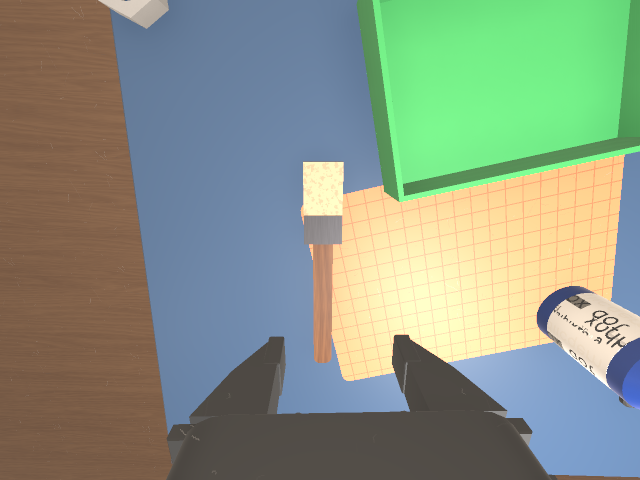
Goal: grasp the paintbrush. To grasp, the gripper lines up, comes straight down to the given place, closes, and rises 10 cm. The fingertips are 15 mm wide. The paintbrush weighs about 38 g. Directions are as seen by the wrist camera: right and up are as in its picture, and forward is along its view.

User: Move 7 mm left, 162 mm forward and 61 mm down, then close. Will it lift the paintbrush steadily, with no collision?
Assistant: Yes.

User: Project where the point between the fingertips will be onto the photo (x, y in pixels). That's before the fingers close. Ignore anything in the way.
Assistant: (322, 350)

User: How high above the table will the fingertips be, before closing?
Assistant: 3 mm

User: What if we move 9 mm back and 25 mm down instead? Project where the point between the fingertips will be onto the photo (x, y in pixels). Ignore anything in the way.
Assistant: (340, 410)

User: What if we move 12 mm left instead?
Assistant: (314, 350)

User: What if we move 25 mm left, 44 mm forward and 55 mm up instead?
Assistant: (295, 241)

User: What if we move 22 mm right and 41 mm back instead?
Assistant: (407, 393)

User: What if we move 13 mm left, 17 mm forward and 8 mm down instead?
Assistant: (313, 353)

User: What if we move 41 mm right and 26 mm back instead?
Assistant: (442, 373)

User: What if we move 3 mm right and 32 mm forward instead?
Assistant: (340, 330)
